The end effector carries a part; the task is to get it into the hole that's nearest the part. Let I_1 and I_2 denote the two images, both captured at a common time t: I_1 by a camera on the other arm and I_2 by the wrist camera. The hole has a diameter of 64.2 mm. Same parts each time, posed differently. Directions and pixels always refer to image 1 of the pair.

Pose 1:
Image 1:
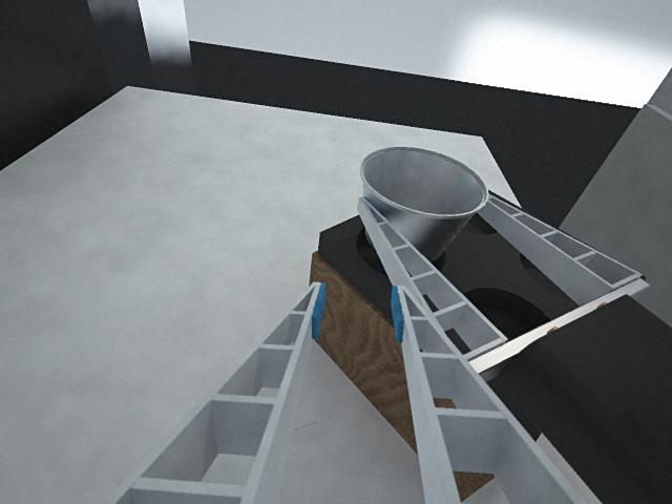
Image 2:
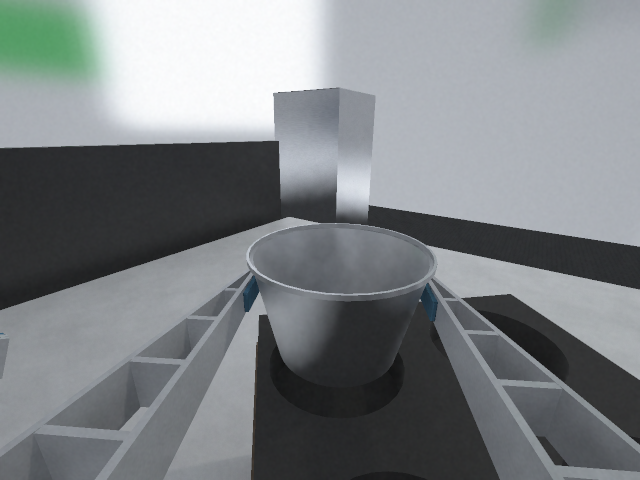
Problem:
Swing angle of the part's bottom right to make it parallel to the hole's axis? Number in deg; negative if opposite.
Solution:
0
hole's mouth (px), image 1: (400, 247)

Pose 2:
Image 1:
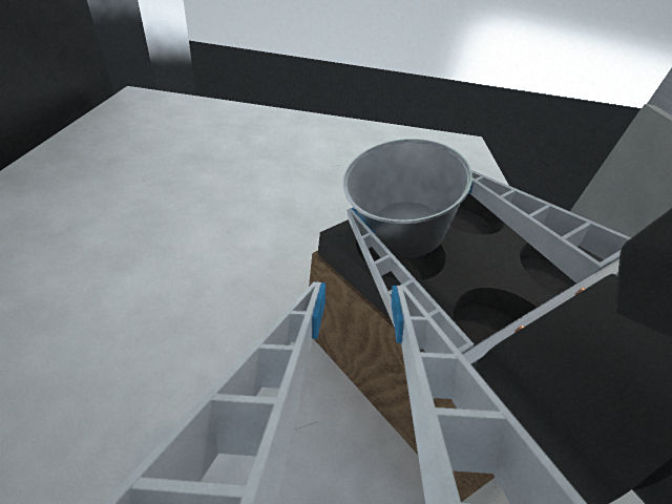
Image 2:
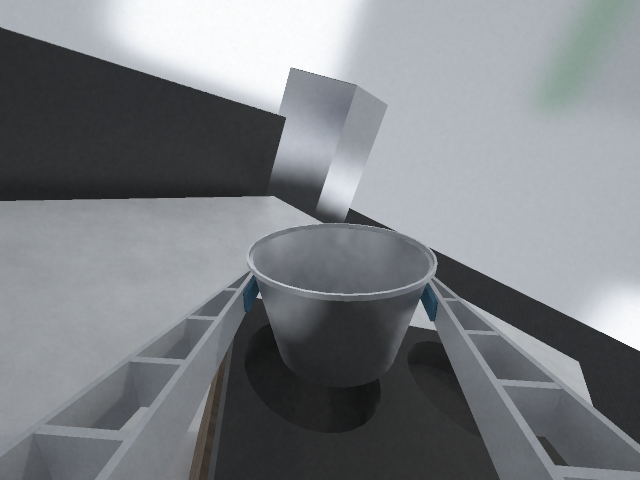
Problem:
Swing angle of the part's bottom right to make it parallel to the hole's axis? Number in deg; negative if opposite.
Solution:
-12
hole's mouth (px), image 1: (400, 247)

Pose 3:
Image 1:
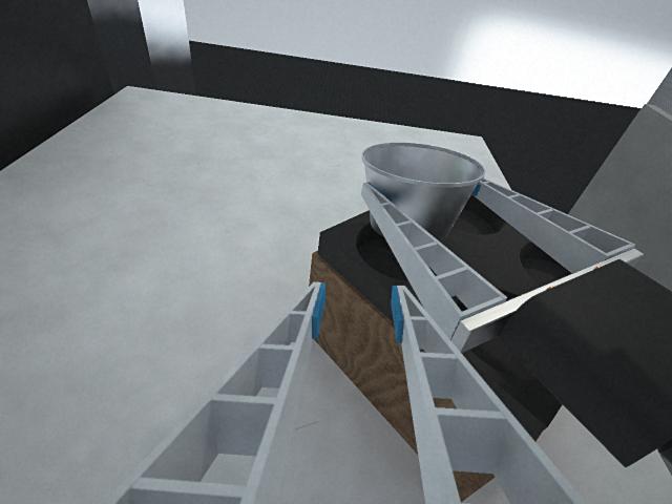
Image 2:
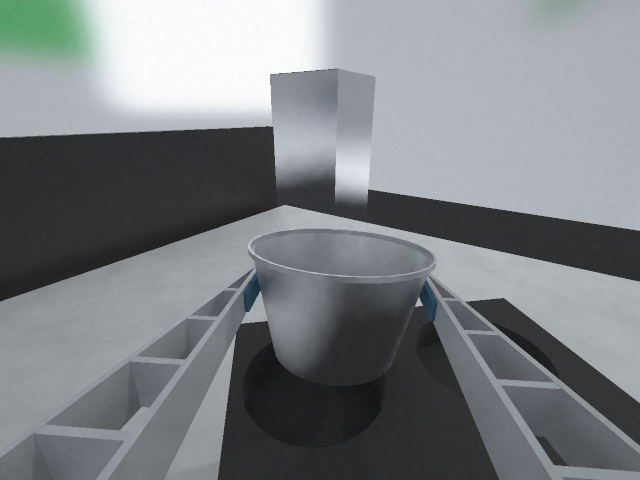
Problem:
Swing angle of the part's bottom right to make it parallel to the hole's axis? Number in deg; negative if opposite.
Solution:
-6
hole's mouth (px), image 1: (400, 247)

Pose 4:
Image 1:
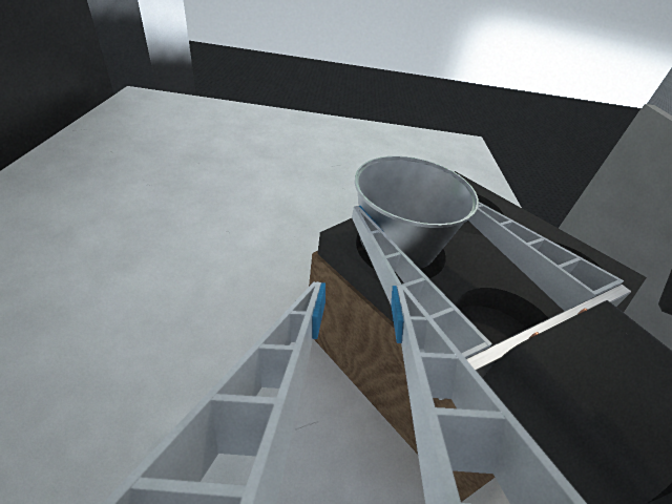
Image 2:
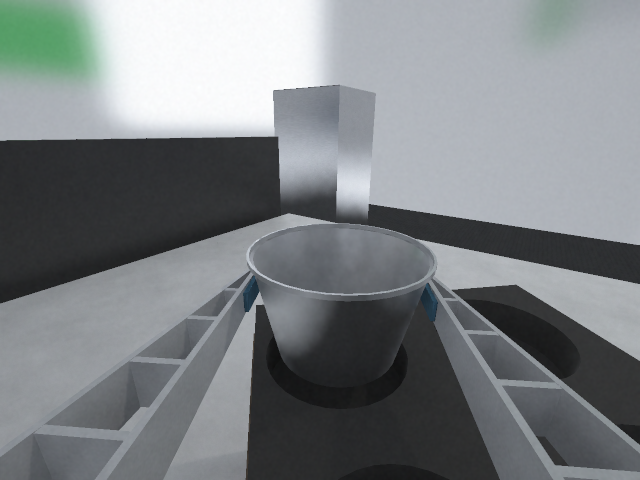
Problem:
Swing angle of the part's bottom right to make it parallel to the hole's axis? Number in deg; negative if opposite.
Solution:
0
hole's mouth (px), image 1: (400, 247)

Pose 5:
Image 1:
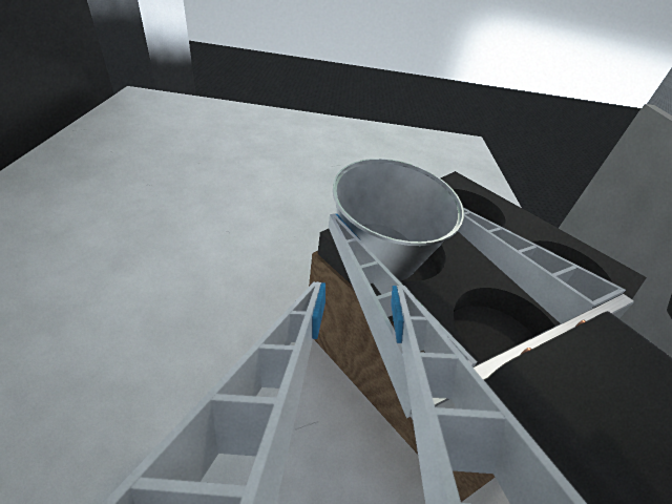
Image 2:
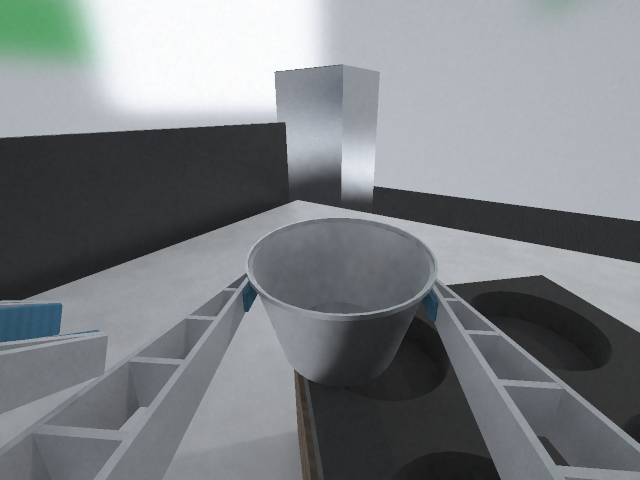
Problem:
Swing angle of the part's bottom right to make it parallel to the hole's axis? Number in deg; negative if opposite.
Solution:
3
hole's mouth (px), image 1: (400, 247)
